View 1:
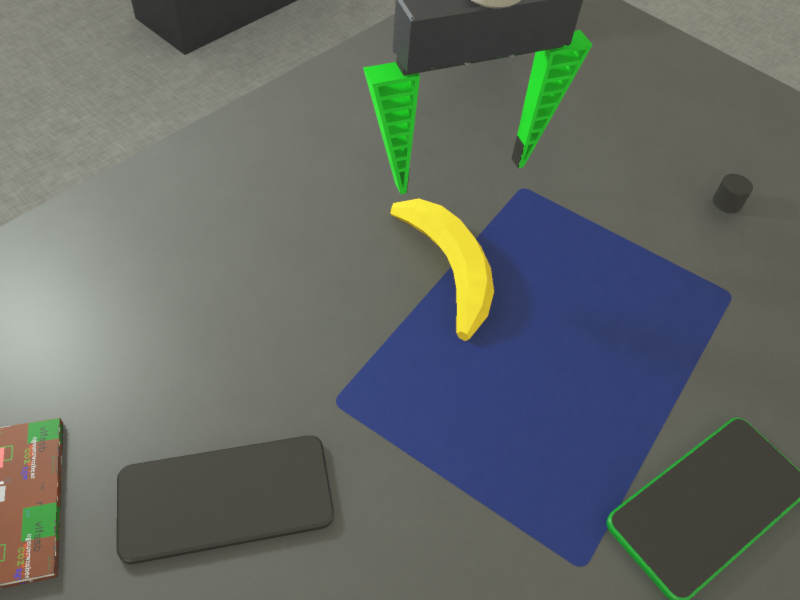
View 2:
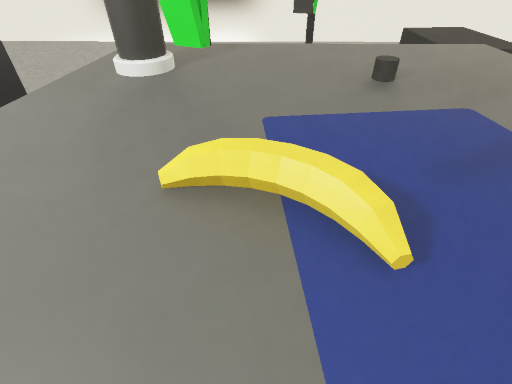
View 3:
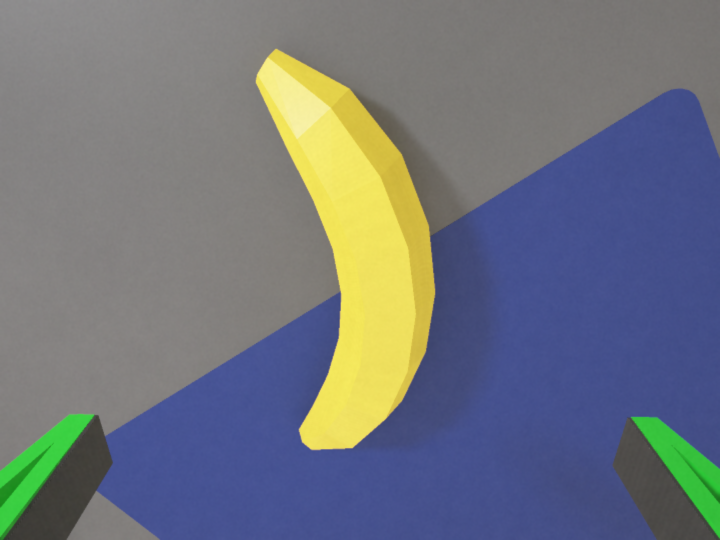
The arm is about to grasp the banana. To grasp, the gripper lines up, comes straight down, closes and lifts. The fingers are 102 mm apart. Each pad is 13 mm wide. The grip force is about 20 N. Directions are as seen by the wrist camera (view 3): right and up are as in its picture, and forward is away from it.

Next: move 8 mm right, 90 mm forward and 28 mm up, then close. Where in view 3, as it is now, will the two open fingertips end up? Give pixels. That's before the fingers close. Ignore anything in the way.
(250, 284) and (511, 285)

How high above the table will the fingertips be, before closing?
9 mm

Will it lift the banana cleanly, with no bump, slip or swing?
Yes.

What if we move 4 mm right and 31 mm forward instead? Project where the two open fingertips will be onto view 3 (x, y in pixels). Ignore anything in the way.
(184, 396) and (569, 398)

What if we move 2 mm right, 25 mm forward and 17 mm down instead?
(168, 469) and (572, 471)
